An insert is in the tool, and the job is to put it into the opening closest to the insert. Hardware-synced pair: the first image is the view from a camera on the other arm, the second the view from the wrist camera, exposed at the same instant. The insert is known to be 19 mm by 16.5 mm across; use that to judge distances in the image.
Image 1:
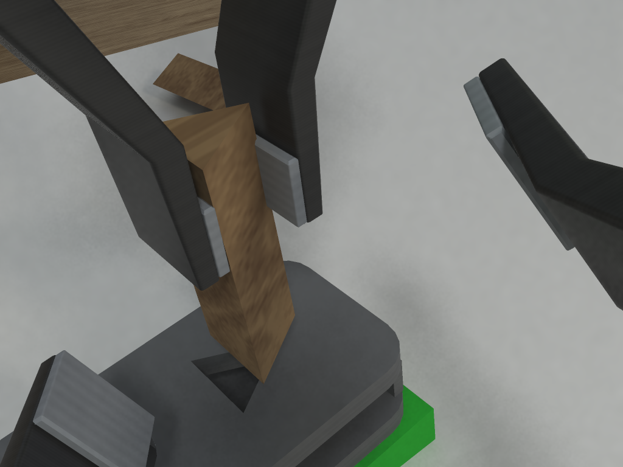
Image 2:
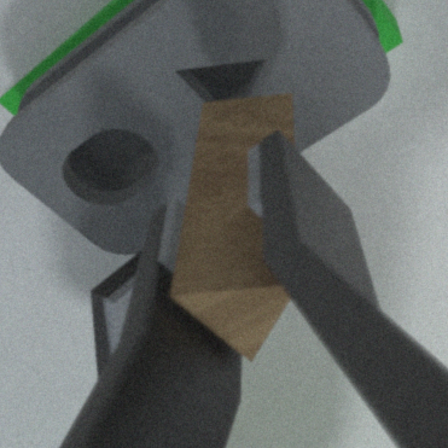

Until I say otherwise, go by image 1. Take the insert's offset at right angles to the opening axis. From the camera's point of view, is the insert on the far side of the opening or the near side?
The near side

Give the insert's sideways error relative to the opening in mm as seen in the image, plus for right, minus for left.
+5.6 mm

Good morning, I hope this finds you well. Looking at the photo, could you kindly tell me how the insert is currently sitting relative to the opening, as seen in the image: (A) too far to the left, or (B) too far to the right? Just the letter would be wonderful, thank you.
B
